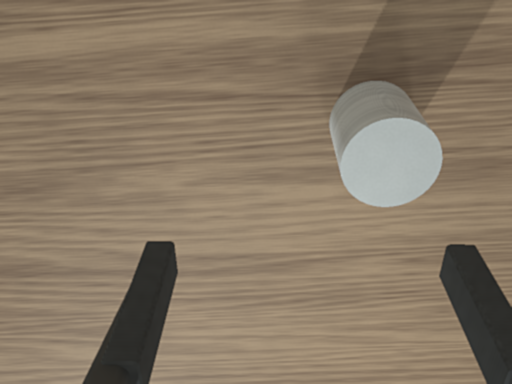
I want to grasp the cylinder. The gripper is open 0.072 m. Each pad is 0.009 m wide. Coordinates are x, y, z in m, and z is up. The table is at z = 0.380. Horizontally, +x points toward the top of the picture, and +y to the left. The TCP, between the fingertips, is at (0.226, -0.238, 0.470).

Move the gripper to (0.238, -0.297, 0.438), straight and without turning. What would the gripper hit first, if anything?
Nothing

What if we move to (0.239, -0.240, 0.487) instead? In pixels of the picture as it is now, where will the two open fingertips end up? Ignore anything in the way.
(168, 260) and (482, 264)

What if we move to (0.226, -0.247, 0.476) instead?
(207, 270) and (483, 274)

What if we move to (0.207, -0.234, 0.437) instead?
(185, 240) and (389, 242)
